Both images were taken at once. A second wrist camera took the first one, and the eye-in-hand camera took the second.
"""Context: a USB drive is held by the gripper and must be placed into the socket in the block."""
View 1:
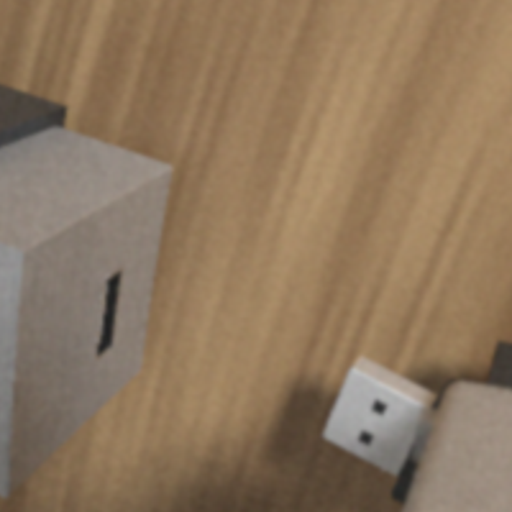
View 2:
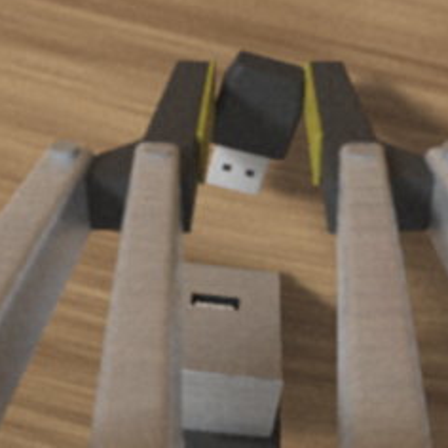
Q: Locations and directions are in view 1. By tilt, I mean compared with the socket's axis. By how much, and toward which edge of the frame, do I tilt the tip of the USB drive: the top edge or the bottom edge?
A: 9° toward the bottom edge

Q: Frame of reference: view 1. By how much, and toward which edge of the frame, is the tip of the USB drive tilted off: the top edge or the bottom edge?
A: 9° toward the top edge

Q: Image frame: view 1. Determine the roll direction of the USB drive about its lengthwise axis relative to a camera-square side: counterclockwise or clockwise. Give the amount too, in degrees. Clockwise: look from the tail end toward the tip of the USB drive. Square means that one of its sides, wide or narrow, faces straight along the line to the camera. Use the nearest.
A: 32° counterclockwise

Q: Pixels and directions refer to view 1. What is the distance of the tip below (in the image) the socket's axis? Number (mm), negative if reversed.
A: -0.4
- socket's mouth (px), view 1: (108, 313)
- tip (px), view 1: (340, 396)
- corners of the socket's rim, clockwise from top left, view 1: (105, 280), (121, 269), (112, 345), (96, 358)
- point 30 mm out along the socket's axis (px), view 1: (300, 384)
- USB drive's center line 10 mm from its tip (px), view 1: (405, 430)
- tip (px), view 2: (232, 184)
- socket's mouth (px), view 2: (215, 301)
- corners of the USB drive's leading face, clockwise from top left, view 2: (207, 172), (257, 184), (257, 196), (206, 183)
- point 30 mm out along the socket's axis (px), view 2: (228, 206)
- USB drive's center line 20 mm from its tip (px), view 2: (256, 112)
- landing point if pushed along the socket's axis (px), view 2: (216, 299)
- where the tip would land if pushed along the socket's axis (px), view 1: (111, 312)
